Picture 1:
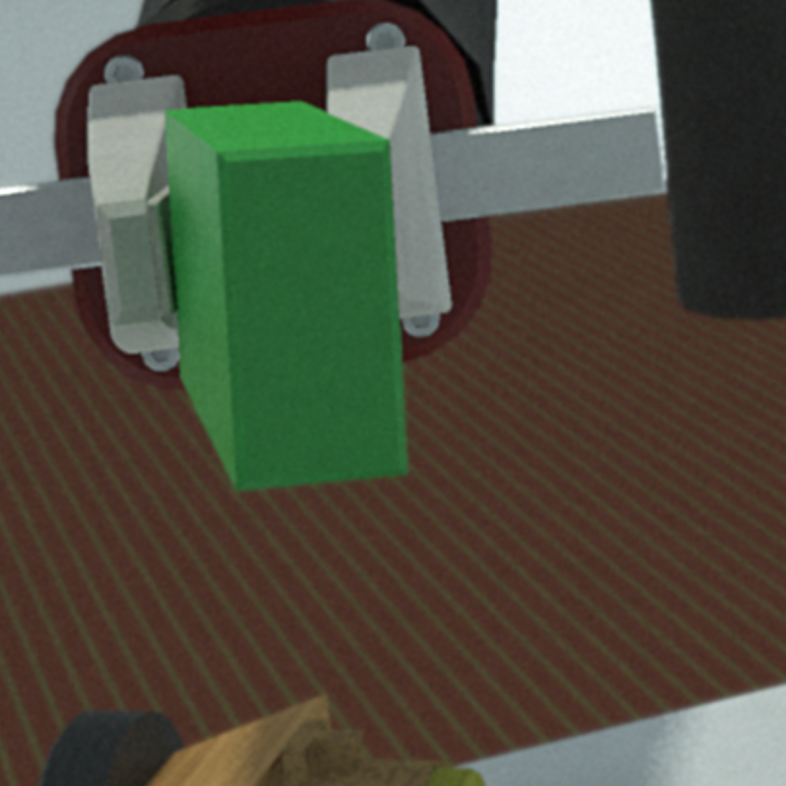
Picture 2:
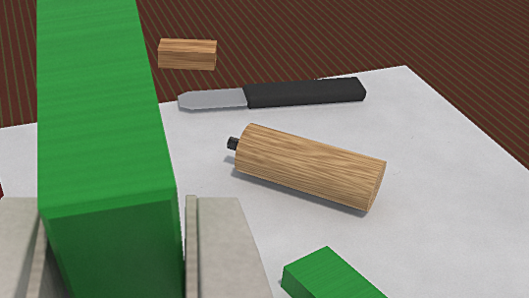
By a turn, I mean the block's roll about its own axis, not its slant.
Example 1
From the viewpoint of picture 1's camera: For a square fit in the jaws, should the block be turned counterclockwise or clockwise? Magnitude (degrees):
counterclockwise, 4.2°

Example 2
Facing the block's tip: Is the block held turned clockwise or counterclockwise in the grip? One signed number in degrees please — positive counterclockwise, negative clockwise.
-4.2

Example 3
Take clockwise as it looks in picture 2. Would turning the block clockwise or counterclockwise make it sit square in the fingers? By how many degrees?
clockwise, 4.2°

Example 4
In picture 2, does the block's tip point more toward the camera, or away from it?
away

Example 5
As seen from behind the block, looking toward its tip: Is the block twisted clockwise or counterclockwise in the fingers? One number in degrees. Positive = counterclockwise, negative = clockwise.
4.2
